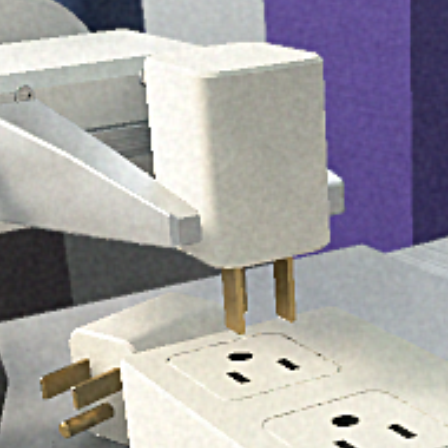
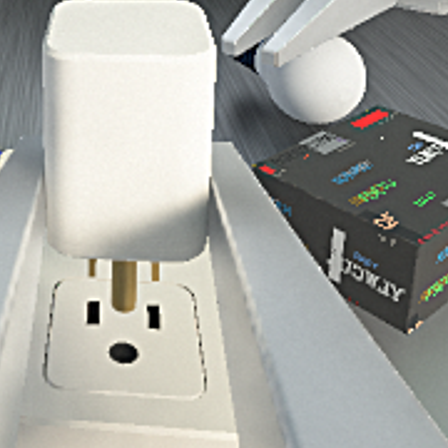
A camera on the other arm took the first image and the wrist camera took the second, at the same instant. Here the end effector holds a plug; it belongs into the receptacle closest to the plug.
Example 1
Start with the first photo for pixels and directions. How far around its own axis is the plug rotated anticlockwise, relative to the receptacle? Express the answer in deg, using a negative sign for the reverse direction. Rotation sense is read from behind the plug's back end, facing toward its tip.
0
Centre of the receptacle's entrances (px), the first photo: (252,364)
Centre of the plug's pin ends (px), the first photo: (250,318)
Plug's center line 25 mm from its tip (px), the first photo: (242,207)
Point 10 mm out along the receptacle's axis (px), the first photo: (249,322)
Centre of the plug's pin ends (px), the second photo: (123,286)
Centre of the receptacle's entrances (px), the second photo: (123,331)
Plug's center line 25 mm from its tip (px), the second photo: (125,176)
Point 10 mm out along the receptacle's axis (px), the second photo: (124,290)
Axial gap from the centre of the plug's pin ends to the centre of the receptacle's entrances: 1.1 cm
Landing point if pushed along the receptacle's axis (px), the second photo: (122,331)
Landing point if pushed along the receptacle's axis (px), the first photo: (253,364)
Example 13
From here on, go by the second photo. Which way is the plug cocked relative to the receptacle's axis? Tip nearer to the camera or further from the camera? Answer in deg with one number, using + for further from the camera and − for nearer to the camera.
0
